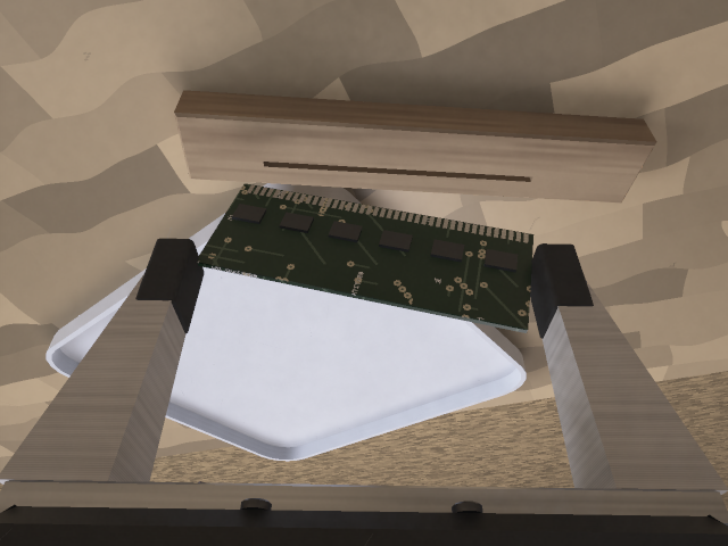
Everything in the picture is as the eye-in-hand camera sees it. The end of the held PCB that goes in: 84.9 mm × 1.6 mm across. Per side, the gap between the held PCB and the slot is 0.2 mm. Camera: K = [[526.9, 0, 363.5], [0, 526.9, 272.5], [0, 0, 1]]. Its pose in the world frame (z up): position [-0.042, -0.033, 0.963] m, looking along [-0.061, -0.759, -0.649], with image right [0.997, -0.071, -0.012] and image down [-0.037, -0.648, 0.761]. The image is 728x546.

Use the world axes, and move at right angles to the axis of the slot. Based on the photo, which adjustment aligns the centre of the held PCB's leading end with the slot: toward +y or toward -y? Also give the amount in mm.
3.0 mm -y
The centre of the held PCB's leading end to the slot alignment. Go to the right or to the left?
right
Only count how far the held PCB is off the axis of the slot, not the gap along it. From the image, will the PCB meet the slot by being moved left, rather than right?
No
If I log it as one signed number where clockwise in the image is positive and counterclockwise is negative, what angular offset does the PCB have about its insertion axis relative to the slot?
-3°
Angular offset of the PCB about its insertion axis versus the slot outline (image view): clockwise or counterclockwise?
counterclockwise
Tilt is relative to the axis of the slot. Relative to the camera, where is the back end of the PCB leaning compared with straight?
Toward the camera
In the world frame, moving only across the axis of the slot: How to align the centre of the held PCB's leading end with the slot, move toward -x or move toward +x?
+x
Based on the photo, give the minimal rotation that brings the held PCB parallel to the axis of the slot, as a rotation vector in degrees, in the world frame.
[2, 13, 0]
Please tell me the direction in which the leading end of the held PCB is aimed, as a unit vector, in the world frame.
[0.23, -0.03, -0.97]
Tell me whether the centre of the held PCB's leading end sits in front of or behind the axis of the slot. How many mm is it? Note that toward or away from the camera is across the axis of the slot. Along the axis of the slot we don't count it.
3.0 mm in front
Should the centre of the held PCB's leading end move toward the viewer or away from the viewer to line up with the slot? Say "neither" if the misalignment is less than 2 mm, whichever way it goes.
away
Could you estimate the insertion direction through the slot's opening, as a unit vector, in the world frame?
[0.00, 0.00, -1.00]
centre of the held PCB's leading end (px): [382, 209]
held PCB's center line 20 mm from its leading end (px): [365, 258]
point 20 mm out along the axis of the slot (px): [401, 215]
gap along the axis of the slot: 20.3 mm
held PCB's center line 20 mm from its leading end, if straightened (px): [383, 261]
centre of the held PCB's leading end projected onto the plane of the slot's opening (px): [382, 165]
